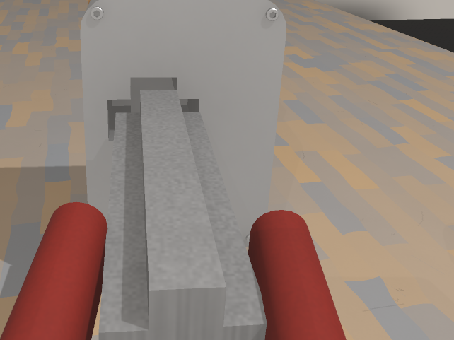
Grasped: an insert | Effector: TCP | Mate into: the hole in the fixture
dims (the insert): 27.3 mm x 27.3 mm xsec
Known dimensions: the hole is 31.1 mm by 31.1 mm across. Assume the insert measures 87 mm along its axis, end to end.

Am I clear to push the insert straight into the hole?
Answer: Yes. It's lined up and straight, so push it straight in.
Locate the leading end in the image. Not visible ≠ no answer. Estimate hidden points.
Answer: (158, 128)
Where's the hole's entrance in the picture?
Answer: (153, 120)
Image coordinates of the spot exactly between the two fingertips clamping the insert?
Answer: (178, 243)
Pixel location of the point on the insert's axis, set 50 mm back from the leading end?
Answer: (168, 219)
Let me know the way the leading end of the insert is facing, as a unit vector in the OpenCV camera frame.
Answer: [-0.09, -0.34, 0.94]
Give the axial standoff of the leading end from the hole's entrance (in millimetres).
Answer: 8 mm
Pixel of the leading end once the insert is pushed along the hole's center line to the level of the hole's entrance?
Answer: (156, 118)
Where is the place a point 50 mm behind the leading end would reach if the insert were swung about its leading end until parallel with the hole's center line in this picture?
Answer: (169, 219)
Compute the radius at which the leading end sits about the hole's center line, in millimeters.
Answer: 1 mm
